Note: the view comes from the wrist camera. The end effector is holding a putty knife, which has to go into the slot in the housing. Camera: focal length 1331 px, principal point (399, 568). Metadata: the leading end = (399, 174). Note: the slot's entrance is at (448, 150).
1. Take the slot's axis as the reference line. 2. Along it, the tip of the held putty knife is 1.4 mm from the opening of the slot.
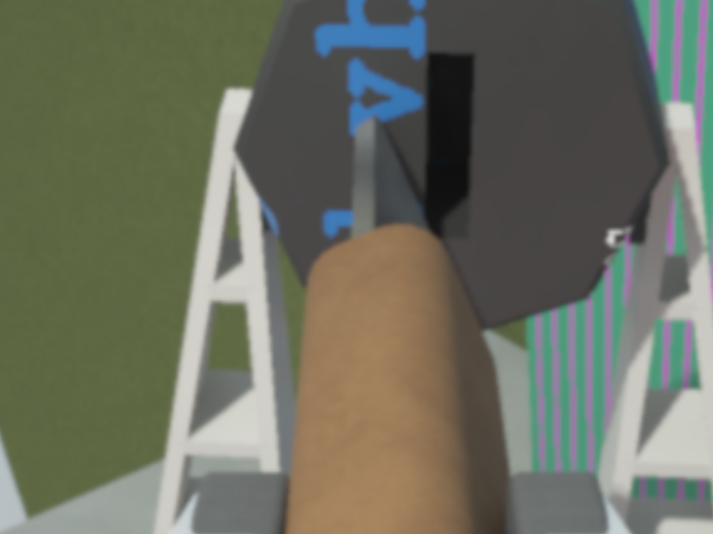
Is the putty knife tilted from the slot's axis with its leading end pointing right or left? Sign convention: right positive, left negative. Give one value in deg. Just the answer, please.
-5
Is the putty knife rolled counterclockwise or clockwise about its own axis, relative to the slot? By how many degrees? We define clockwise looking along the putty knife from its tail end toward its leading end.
Counterclockwise, 23°
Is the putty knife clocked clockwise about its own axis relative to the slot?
No
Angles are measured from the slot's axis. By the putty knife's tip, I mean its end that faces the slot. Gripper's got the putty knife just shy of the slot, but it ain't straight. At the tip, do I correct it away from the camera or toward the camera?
Toward
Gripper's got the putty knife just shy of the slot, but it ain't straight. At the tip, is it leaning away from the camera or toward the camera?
Away
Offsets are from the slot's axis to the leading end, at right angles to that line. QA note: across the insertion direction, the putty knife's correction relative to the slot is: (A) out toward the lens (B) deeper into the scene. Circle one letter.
A
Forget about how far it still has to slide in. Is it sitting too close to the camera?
No
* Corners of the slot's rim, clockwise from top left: (426, 52), (475, 53), (468, 239), (424, 237)
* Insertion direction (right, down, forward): [0.08, -0.67, 0.74]
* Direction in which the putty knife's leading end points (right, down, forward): [-0.01, -0.63, 0.78]
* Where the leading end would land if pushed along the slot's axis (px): (400, 169)
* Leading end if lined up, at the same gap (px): (448, 155)
